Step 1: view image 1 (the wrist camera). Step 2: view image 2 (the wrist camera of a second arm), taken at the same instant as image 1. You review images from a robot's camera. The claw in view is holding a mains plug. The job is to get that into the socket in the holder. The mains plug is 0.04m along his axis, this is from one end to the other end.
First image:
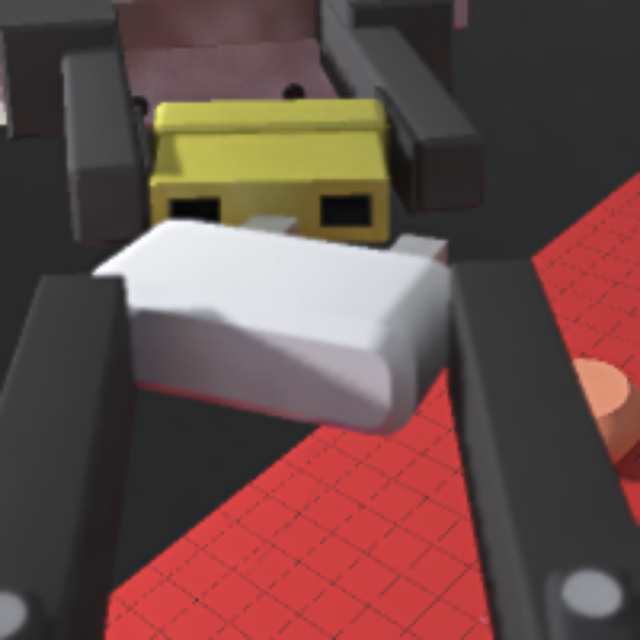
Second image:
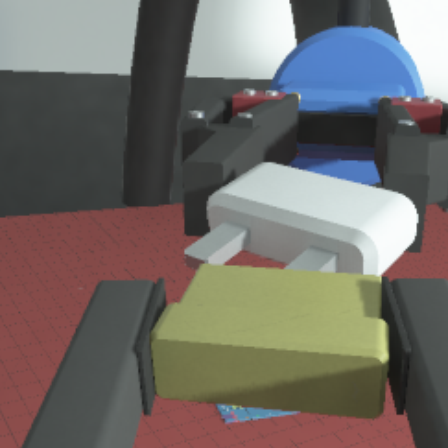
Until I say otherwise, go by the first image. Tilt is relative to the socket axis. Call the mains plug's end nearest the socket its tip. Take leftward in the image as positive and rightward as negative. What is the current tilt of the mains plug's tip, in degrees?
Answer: -24°

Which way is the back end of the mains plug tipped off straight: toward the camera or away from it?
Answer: The back end is tipped toward the camera.

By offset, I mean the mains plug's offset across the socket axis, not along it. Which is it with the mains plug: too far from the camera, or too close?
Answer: Too far from the camera, 1 mm.

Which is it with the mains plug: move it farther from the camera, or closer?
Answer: Move it closer to the camera, 1 mm.

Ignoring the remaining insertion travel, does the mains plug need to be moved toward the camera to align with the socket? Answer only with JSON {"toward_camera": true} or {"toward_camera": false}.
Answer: {"toward_camera": true}

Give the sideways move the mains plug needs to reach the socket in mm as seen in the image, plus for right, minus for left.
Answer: -11 mm

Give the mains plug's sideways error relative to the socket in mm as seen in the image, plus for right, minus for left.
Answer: +11 mm
